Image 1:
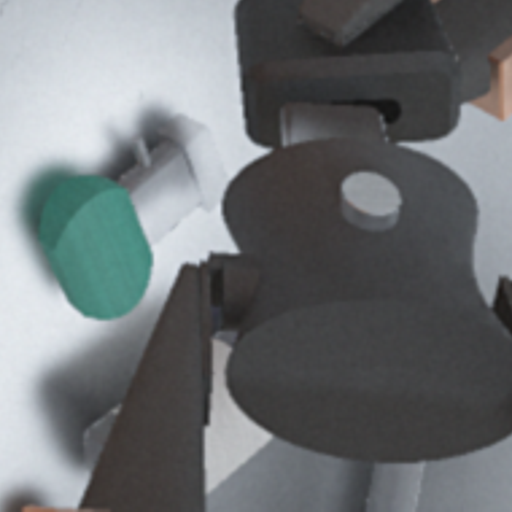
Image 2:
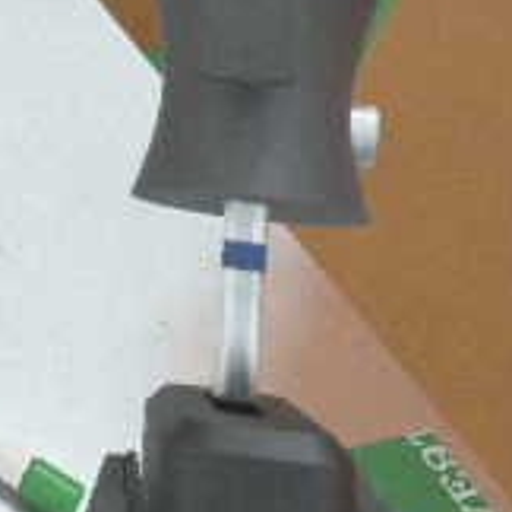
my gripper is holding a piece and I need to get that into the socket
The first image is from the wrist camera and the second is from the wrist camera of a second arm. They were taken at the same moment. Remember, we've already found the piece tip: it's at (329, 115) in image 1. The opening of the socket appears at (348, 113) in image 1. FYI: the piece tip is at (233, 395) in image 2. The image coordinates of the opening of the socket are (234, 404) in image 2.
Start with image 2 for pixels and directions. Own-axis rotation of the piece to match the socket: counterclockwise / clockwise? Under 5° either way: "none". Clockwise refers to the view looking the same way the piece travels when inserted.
Counterclockwise
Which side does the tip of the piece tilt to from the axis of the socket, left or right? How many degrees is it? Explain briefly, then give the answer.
Tip at (233, 395)
30 mm back along its center line: (250, 155)
If it were straight, that would be at (244, 154)
The difference has a component of 6.4 px right
At about 7.78 px/mm, that's 6.4 / 7.78 = 0.8 mm
Its tail end leans asin(0.8 / 30) = 2° that way, so its tip points left
Final answer: 2° left
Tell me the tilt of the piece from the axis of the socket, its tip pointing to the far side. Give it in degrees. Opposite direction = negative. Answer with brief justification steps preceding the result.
If it were straight, the piece would be seen about 84° from end-on
It's seen about 86° from end-on
Its tail end leans 86 - 84 = 2° to the far side, so its tip points to the near side
Final answer: -2
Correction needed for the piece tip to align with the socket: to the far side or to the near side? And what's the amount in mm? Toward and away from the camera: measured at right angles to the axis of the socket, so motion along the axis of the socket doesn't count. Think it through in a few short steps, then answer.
Image 2: tip at (233, 395), socket at (234, 404)
Image 1: tip at (329, 115), socket at (348, 113)
Let g be the gap along the axis, d the offset away from image 2's camera, and s the offset to the right in image 2
s ≈ -0.1 mm
In image 2 it looks 1.1 mm out along the axis: 0.99 g + 0.11 d = 1.1
In image 1 it looks -3.3 mm across the axis (right is positive): -0.95 d + 0.3 s = -3.3
Solving: g = 0.7 mm, d = 3.4 mm
Final answer: 3.4 mm to the near side
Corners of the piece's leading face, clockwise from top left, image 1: (283, 101), (379, 107), (376, 130), (280, 123)
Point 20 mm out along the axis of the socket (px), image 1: (370, 199)
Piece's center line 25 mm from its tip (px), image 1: (349, 224)
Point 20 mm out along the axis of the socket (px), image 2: (241, 237)
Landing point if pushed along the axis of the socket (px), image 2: (233, 401)
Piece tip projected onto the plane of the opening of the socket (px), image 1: (329, 112)
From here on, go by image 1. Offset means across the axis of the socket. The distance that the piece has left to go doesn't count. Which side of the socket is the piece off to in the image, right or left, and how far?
Left, 3.3 mm
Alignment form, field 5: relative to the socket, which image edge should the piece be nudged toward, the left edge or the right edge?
Right edge
